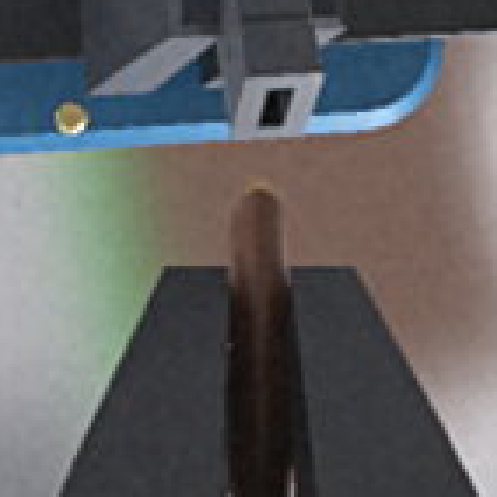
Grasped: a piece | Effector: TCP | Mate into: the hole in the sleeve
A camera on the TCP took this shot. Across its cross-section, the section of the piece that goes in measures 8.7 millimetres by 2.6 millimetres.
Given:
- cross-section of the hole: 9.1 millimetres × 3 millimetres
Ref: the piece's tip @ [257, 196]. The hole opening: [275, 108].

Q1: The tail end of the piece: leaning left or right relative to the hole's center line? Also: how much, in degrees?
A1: 6° left
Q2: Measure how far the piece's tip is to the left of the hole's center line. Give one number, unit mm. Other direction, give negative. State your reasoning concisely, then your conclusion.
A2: Tip at [257, 196], hole at [275, 108]
Gap along the axis ≈ 11.7 mm
Pushed straight in, it lands at [242, 91]
Its miss has a component of 30.2 px left
Scale that way ≈ 9.72 px/mm
Offset = 30.2 / 9.72 = 3.1 mm
So: 3.1
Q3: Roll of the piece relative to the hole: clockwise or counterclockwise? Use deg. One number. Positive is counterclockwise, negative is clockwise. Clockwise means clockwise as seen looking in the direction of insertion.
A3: 6
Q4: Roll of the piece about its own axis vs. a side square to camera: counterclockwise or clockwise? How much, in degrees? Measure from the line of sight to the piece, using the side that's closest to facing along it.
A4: 1° clockwise
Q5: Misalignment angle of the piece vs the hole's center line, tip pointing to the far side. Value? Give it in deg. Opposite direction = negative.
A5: 15
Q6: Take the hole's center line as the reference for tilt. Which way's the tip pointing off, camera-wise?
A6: Away from the camera.
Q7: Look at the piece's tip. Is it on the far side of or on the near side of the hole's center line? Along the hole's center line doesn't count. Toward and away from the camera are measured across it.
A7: Near side
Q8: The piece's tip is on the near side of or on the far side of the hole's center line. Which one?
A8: Near side
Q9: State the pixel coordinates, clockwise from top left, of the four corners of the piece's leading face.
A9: [248, 176], [267, 176], [266, 216], [248, 216]
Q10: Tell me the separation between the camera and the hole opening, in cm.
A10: 15.1 cm
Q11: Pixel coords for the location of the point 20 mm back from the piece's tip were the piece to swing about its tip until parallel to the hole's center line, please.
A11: [288, 398]
